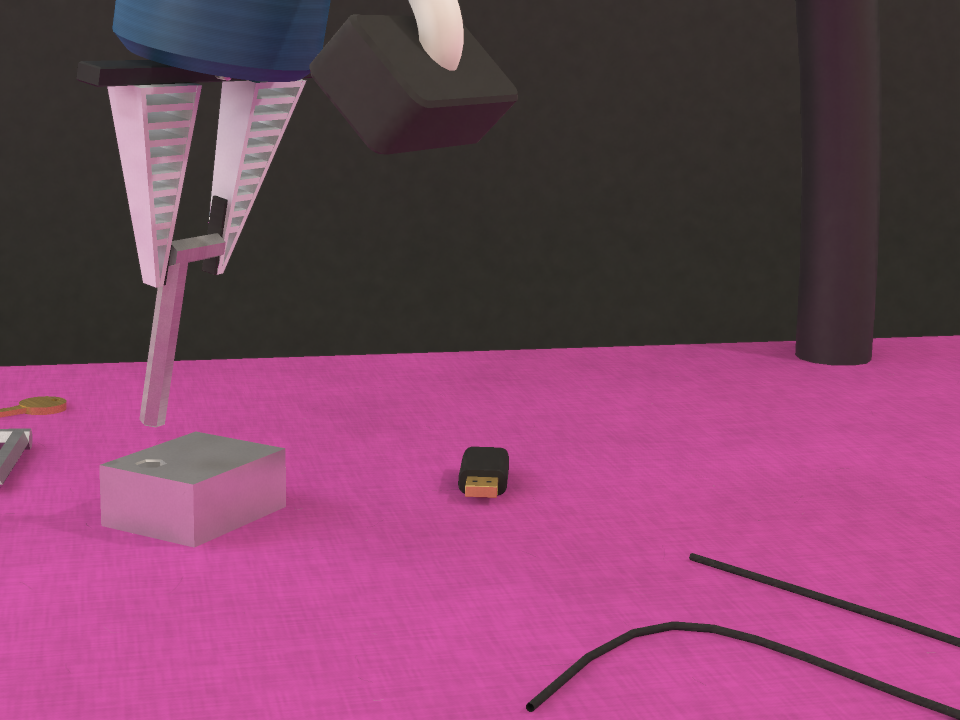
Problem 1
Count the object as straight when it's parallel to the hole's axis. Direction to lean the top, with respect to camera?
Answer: Away from the camera.
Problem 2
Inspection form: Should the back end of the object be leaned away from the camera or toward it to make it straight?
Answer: The back end should be leaned 6.9° away from the camera.
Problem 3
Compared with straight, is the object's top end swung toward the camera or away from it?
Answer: The top end is swung toward the camera.
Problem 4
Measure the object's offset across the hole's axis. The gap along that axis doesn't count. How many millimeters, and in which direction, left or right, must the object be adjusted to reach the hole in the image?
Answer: 1 mm, left
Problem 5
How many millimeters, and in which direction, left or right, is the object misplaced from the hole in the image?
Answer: 1 mm, right
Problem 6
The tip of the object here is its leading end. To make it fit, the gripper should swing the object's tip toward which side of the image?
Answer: Right
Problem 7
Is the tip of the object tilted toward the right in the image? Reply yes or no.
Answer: no
